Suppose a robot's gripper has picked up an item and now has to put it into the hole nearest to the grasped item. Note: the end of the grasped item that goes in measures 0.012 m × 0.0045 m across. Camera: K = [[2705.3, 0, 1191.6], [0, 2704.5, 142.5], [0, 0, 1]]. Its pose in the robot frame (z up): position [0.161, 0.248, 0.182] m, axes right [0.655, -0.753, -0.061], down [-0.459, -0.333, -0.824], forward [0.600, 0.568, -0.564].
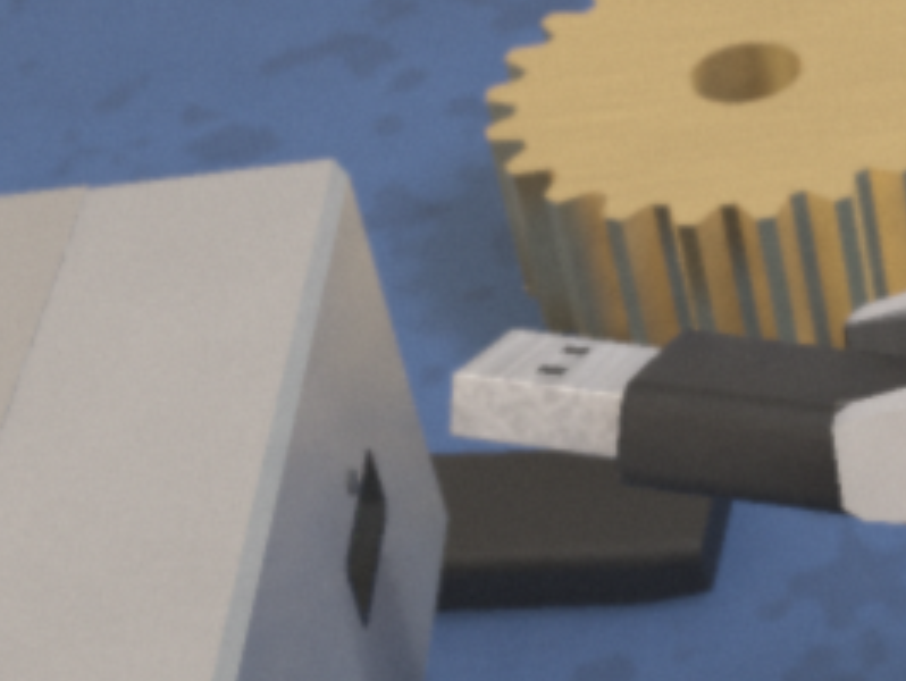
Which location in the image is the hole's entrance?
[366, 536]

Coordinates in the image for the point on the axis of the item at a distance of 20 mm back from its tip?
[765, 418]

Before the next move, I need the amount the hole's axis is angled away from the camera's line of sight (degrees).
77°

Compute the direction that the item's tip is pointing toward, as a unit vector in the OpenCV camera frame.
[-0.99, -0.12, 0.06]

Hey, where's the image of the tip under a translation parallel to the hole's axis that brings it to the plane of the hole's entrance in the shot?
[304, 403]

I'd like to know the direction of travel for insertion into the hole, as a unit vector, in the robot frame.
[-0.75, 0.66, 0.00]

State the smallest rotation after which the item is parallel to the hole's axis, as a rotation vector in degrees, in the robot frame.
[-5, -6, 14]

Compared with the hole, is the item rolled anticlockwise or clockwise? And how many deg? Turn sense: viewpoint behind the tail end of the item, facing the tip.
Clockwise, 24°

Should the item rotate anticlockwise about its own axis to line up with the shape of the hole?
Yes

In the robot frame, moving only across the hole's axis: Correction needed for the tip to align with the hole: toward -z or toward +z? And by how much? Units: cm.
-z, 1.63 cm

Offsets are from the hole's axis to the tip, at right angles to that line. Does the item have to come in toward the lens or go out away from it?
out

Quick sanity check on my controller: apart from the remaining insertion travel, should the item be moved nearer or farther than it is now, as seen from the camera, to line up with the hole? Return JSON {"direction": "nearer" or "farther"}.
{"direction": "farther"}

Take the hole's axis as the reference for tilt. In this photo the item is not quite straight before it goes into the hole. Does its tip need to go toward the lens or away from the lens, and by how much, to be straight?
Toward the lens, 7°

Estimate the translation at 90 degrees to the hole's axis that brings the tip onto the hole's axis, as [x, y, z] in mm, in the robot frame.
[2.9, 3.3, -16.3]
